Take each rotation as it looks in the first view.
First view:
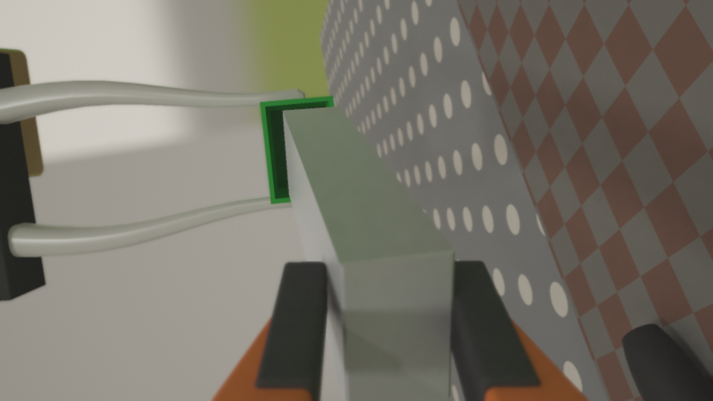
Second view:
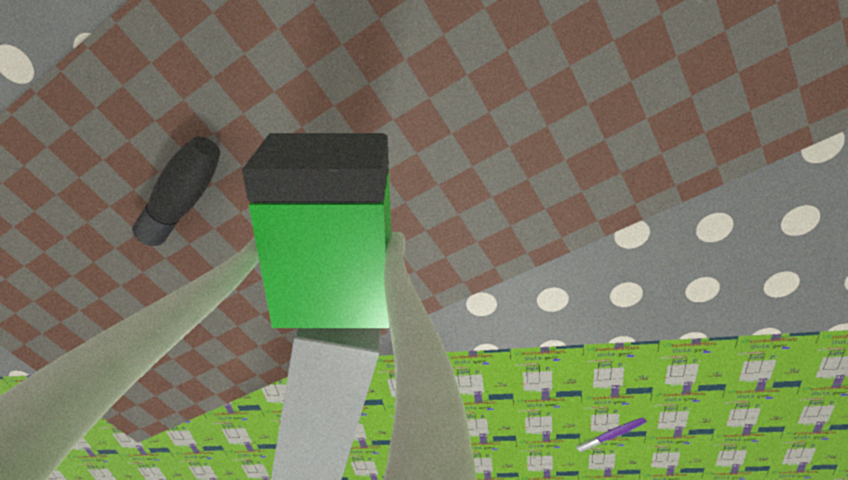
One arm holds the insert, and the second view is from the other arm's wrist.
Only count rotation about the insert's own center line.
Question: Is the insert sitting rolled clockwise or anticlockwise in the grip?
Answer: anticlockwise
